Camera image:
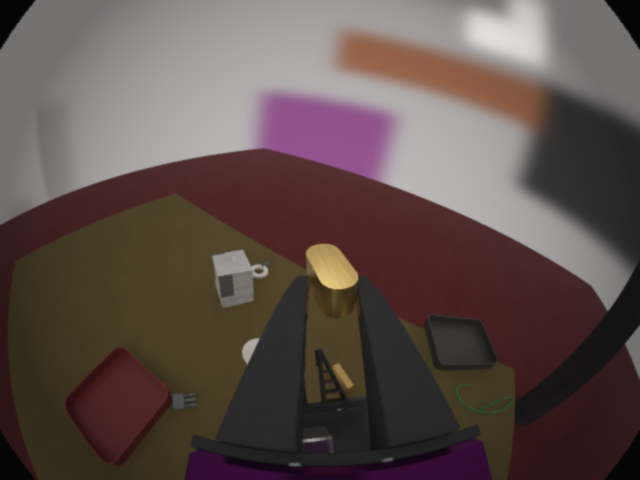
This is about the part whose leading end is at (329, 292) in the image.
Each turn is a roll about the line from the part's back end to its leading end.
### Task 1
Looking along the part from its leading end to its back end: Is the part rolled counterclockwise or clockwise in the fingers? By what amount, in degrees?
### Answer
19 degrees clockwise

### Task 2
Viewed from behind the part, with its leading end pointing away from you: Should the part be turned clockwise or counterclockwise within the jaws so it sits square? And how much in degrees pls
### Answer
19 degrees clockwise
